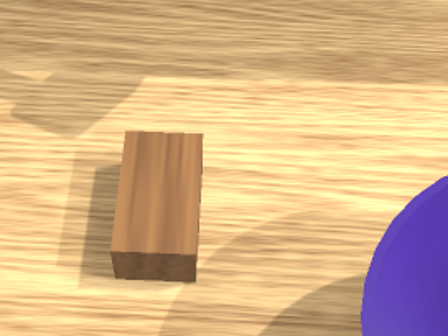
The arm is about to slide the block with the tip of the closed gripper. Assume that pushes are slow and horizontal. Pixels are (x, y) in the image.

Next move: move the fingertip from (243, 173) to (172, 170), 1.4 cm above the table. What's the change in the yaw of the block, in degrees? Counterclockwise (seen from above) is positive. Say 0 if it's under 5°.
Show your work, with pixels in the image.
In the image, it goes mostly left.
The center of mass is at (160, 205). Projected to the push's height, it's at (159, 201).
The push's line passes above the center of mass.
Pushing left, above the center of mass, turns it counterclockwise.
Answer: 32
